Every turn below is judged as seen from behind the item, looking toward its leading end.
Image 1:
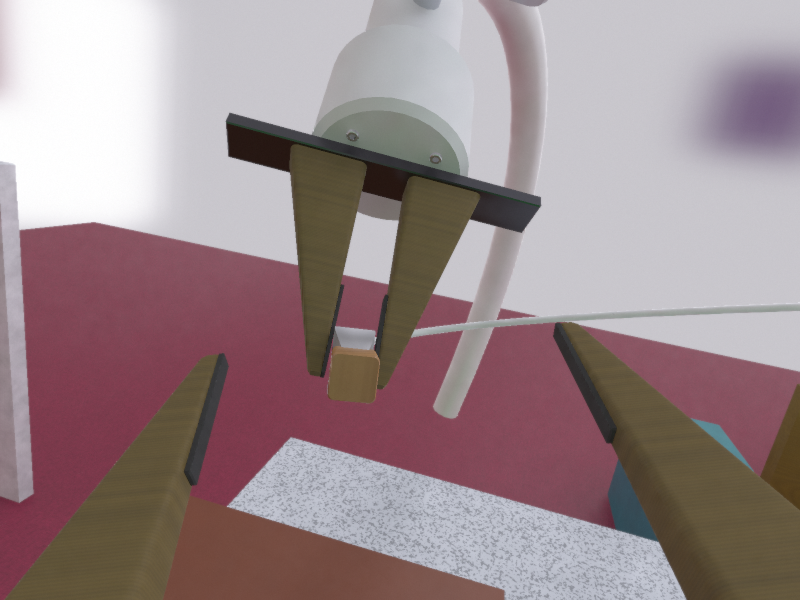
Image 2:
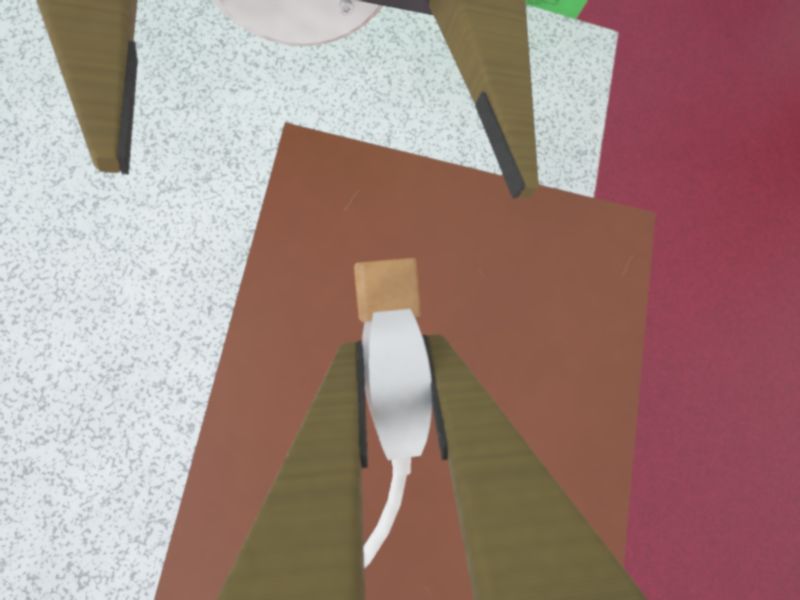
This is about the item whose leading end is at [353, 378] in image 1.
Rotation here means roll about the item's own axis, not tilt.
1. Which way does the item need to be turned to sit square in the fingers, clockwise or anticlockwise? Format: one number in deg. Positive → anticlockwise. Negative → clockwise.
6
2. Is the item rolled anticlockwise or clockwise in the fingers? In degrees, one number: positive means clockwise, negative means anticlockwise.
6
